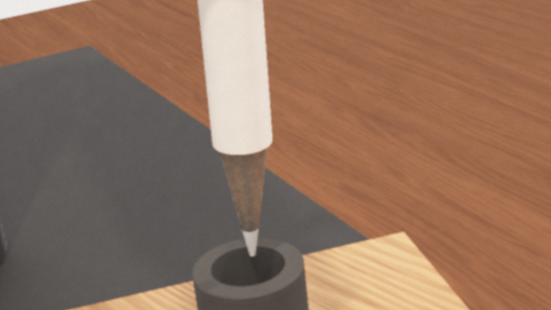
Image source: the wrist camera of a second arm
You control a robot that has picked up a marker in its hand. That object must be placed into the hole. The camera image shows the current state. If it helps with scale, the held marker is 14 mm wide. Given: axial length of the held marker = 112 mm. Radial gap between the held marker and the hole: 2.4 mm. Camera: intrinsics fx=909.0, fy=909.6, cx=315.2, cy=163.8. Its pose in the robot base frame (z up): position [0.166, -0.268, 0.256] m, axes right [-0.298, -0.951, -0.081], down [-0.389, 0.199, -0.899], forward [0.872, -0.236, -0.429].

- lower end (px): (252, 254)
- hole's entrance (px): (247, 265)
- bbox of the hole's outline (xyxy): [210, 246, 284, 286]
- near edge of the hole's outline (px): (250, 285)
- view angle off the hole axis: 59 degrees
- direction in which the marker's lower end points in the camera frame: [0.04, 0.89, 0.45]
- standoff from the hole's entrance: 3.1 mm
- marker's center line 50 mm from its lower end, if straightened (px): (227, 65)
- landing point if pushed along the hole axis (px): (253, 265)

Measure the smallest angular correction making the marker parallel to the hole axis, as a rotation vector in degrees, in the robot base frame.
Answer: [-2, 2, 0]

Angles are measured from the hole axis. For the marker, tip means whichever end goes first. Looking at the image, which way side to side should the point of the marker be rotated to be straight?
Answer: Right

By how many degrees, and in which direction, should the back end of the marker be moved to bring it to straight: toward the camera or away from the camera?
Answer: 2°, away from the camera

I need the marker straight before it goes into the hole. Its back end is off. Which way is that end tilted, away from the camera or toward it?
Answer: Toward the camera.

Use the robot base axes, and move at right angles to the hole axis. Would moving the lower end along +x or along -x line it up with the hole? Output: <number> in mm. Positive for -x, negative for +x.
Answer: -0.6
